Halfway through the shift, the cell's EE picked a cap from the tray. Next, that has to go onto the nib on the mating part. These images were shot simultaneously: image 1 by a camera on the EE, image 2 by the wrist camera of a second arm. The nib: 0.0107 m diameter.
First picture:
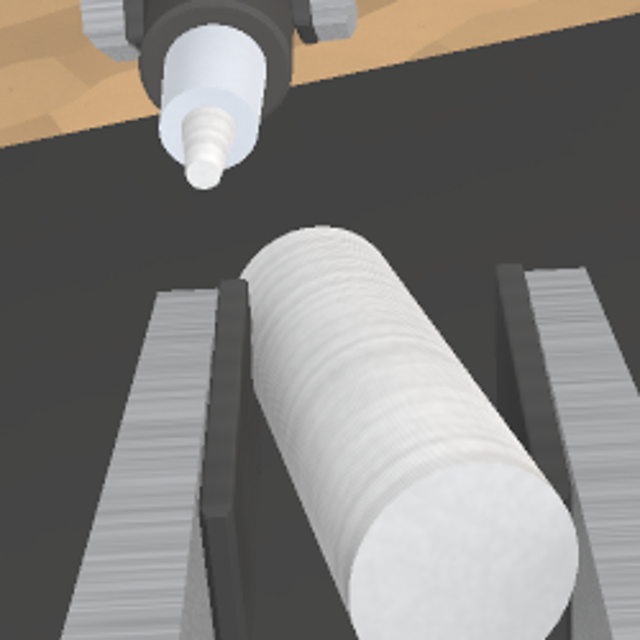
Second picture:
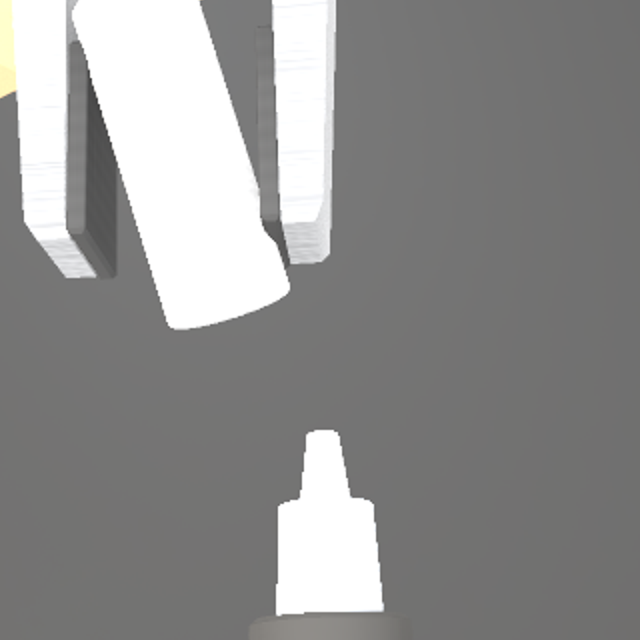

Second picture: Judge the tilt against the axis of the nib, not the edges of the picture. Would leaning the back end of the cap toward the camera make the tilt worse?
Yes
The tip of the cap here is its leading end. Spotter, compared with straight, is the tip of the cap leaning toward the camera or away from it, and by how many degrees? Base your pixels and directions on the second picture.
Away from the camera, 12.2°
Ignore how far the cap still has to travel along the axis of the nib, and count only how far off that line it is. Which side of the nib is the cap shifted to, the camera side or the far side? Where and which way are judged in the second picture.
The far side, 3.8 mm.
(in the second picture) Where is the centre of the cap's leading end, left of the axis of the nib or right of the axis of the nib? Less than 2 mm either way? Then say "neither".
left
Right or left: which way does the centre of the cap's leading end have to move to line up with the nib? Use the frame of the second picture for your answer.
right
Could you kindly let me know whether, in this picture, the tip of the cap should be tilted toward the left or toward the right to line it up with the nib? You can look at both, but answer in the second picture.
The tip should be tilted toward the left.
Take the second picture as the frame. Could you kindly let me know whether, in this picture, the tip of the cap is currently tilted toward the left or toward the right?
The tip is tilted toward the right.
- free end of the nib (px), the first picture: (203, 174)
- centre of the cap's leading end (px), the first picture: (313, 307)
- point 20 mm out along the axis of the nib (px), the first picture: (186, 320)
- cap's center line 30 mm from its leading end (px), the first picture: (429, 511)
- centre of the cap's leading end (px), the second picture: (230, 309)
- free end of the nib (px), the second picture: (322, 434)
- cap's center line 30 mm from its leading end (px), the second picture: (150, 57)
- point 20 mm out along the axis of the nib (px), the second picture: (315, 256)
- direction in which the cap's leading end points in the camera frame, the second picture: [0.30, 0.95, -0.05]
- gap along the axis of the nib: 15.7 mm
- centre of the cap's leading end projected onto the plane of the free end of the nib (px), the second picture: (232, 445)
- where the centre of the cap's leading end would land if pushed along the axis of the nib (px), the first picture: (312, 195)
